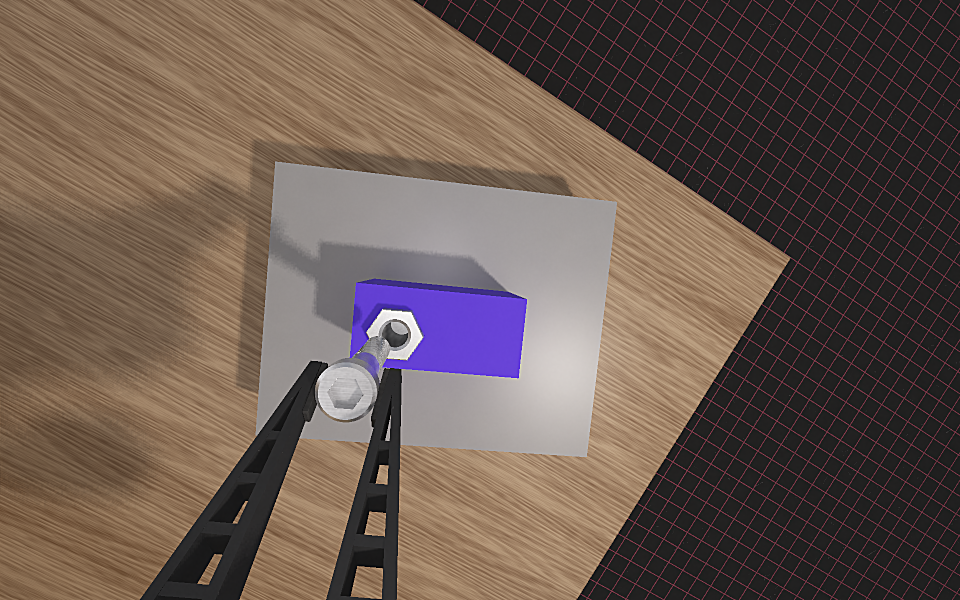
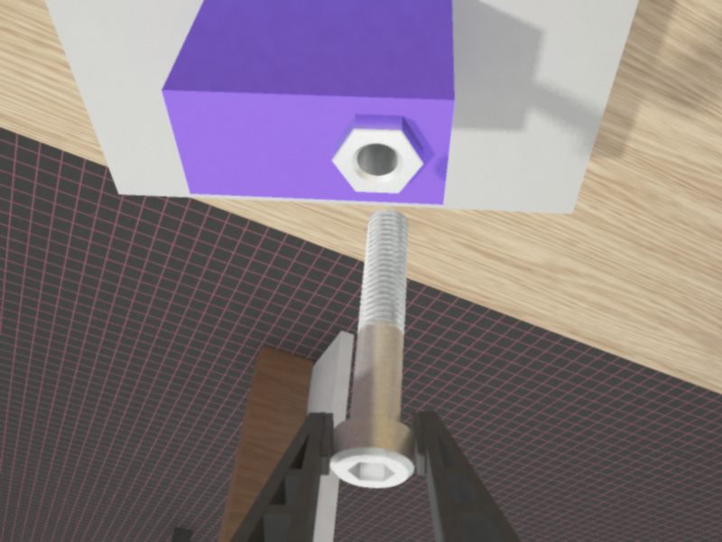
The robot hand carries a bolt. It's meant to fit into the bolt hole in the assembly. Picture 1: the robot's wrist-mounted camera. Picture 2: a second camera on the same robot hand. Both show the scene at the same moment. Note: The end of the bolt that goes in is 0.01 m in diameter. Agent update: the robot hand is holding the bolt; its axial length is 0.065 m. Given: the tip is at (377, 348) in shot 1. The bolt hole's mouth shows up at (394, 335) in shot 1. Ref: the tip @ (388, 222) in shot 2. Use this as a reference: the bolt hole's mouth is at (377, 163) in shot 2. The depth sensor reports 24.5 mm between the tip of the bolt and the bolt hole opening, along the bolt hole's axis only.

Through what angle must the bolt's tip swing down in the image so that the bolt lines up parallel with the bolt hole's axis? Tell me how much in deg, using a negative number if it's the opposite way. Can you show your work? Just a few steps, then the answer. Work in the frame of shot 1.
Tip at (377, 348)
50 mm back along its center line: (355, 379)
If it were straight, that would be at (355, 379)
The difference has a component of 0.0 px up in the image
At about 3.5 px/mm, that's 0.0 / 3.5 = 0.0 mm
Its back end leans asin(0.0 / 50) = 0° that way
So: 0
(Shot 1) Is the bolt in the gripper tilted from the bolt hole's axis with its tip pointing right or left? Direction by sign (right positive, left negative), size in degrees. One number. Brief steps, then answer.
Tip at (377, 348)
50 mm back along its center line: (355, 379)
If it were straight, that would be at (355, 379)
The difference has a component of 0.0 px right
At about 3.62 px/mm, that's 0.0 / 3.62 = 0.0 mm
Its back end leans asin(0.0 / 50) = 0° that way
So: 0
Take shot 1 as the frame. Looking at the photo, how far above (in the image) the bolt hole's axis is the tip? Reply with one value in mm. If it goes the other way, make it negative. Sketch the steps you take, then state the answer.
Tip at (377, 348), bolt hole at (394, 335)
Gap along the axis ≈ 24.5 mm
Pushed straight in, it lands at (384, 338)
Its miss has a component of 3.5 px down in the image
Scale that way ≈ 2.27 px/mm
Offset = 3.5 / 2.27 = 1.5 mm
So: -1.5
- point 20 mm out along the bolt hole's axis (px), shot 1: (390, 342)
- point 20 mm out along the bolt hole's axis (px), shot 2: (372, 214)
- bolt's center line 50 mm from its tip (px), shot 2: (376, 402)
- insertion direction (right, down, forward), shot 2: [0.07, -0.75, 0.65]
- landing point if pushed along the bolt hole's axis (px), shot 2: (393, 158)
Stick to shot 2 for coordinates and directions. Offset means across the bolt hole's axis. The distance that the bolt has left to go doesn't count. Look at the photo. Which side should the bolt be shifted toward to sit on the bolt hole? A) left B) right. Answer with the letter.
A
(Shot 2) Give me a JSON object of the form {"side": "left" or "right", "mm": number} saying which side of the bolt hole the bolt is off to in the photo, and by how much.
{"side": "right", "mm": 4.2}
